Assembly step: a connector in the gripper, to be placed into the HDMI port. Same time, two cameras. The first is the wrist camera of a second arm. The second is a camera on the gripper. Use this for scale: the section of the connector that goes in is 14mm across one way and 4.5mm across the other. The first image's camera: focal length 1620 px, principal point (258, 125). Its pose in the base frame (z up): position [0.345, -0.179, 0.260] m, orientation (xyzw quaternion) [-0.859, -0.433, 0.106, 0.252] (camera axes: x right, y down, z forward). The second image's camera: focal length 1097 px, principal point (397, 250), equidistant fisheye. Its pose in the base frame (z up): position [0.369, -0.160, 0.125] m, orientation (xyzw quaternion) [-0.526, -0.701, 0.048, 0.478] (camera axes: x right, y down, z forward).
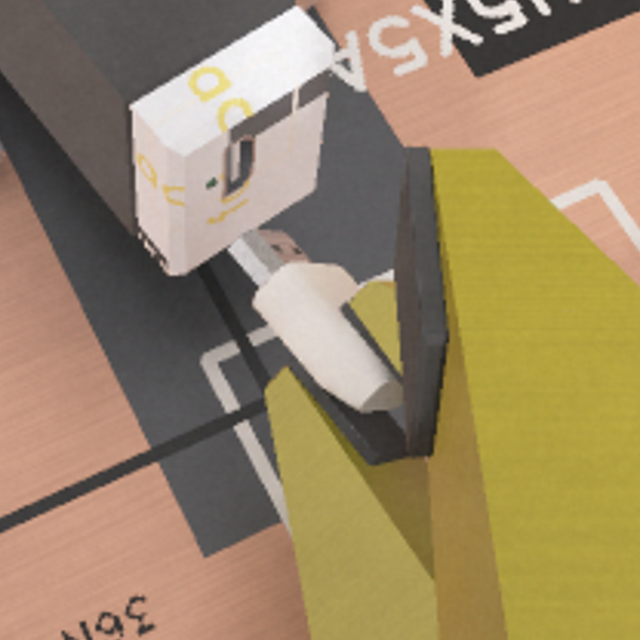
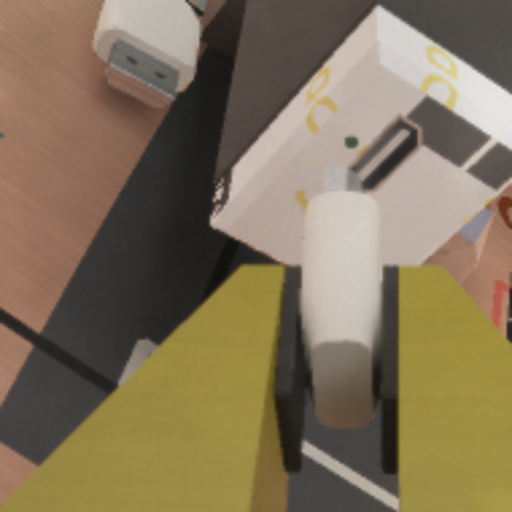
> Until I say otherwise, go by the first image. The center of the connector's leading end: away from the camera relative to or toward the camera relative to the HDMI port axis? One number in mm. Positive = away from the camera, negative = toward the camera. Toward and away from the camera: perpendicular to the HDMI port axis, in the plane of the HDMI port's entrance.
0
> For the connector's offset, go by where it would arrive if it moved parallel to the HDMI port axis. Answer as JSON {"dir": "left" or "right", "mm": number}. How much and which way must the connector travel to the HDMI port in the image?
{"dir": "right", "mm": 5}
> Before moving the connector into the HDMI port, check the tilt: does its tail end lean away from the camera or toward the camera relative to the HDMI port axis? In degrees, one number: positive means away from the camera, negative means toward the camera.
-1
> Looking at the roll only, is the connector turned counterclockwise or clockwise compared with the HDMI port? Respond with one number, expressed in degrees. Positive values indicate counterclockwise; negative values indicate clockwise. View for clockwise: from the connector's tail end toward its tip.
+38
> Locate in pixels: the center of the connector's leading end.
(259, 239)
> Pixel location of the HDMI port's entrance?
(238, 164)
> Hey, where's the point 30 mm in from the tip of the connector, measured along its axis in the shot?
(388, 390)
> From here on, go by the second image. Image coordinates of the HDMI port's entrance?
(381, 159)
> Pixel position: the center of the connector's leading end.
(345, 206)
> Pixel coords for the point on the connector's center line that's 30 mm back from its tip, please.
(342, 380)
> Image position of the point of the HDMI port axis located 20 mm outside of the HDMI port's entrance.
(381, 259)
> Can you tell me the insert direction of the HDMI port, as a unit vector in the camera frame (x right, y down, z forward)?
[-0.01, -0.69, 0.72]
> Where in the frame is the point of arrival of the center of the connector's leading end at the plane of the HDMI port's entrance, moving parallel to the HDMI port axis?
(347, 153)
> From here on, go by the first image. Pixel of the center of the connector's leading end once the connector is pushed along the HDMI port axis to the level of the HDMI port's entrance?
(214, 186)
